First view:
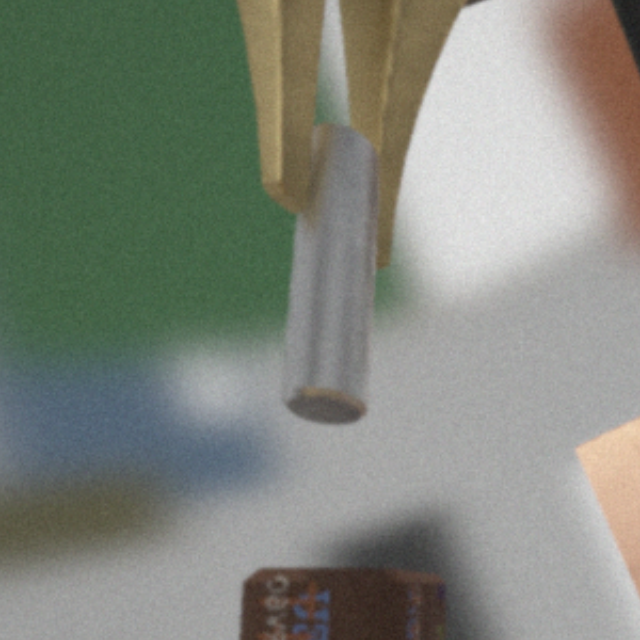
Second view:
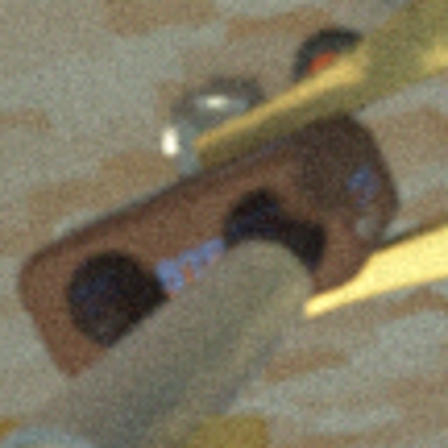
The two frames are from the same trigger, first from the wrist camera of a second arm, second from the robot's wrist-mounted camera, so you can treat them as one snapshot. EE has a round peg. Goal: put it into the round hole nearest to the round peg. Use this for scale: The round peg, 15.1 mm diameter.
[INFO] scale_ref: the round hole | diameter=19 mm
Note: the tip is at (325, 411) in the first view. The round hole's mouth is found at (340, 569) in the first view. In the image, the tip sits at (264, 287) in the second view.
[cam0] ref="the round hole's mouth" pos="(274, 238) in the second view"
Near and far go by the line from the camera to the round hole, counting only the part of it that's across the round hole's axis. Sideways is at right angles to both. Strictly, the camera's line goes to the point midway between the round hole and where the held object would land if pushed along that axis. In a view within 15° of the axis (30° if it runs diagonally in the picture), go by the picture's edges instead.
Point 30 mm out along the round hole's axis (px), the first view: (346, 418)
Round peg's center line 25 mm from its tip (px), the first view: (333, 293)
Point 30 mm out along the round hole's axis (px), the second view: (223, 289)
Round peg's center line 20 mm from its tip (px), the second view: (210, 342)
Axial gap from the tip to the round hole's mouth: 29.6 mm
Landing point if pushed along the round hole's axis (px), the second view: (307, 237)
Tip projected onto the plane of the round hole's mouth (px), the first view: (318, 569)

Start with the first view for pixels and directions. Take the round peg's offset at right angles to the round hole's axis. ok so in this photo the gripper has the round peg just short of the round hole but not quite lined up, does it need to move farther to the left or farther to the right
farther to the right

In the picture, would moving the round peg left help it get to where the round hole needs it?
No

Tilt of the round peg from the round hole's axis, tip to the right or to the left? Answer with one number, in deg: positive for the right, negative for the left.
-1

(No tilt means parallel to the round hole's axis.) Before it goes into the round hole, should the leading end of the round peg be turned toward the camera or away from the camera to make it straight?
away

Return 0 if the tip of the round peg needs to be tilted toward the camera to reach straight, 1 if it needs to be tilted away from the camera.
1

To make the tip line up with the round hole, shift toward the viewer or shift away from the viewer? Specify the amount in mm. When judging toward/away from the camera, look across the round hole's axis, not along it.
Away, 4.5 mm

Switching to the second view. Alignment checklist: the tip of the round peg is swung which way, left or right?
right

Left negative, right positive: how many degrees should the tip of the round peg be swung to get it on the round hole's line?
-5°
